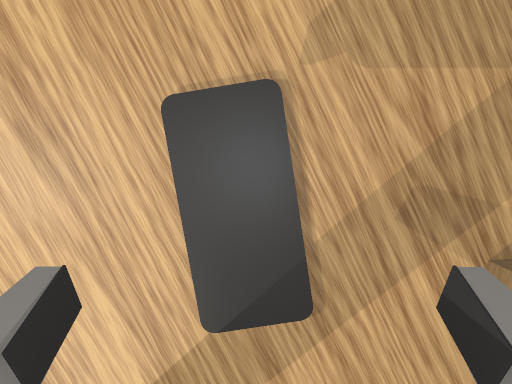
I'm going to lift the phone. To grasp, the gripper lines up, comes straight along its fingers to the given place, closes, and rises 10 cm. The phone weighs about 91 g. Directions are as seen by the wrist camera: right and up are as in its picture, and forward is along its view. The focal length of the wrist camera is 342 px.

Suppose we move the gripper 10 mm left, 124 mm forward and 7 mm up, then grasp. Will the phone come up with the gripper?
Yes.

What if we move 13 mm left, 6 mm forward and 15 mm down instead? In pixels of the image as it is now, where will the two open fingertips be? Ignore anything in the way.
(44, 329) and (390, 330)

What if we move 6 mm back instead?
(62, 292) and (456, 293)

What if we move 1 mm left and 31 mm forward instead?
(117, 263) and (396, 263)

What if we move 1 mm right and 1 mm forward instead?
(78, 285) and (444, 286)

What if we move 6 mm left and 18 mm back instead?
(11, 307) and (460, 307)
